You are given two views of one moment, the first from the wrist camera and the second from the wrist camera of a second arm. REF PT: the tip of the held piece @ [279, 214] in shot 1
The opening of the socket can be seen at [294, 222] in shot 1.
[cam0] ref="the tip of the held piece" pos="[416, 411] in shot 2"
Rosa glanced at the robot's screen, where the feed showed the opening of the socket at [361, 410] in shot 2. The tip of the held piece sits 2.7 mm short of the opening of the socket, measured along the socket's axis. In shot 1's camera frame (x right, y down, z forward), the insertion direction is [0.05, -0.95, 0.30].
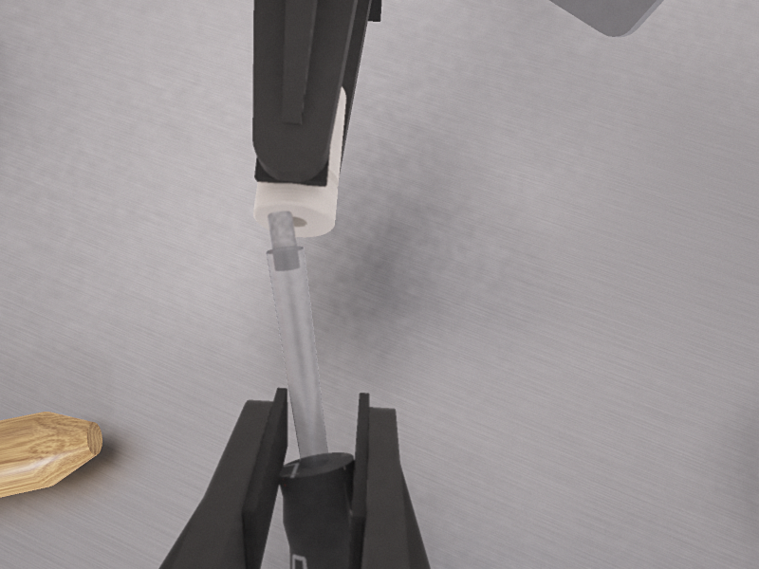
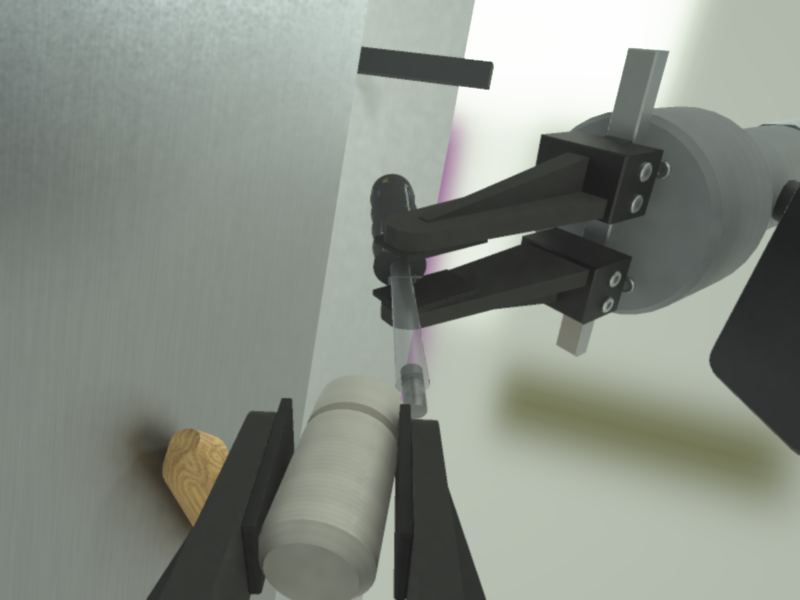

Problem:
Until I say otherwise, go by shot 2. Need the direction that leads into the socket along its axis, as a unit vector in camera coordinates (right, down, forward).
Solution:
[-0.13, 0.46, -0.88]
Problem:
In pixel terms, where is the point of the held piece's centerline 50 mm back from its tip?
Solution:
[396, 238]
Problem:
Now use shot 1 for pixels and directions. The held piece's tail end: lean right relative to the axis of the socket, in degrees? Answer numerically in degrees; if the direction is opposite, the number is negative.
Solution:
15
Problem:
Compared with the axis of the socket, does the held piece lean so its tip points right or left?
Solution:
Left
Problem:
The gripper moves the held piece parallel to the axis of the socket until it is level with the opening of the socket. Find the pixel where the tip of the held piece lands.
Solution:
[281, 199]
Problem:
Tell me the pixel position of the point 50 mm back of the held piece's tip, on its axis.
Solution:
[325, 537]
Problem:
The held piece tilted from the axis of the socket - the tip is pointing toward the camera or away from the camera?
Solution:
Toward
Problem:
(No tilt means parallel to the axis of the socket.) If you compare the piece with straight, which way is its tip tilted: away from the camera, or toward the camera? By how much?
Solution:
Toward the camera, 10 degrees
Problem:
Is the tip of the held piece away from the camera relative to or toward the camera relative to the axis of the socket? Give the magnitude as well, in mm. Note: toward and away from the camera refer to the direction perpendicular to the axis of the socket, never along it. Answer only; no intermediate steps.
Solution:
Toward, 8.3 mm
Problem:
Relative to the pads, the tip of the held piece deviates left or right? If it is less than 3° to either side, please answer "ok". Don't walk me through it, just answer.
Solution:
Left
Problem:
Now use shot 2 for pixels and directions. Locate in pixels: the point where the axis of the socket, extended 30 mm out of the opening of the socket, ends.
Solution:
[389, 318]
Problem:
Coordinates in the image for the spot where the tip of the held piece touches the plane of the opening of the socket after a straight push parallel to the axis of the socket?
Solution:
[414, 422]
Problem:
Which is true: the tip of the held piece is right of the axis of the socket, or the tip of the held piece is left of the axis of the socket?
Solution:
Right
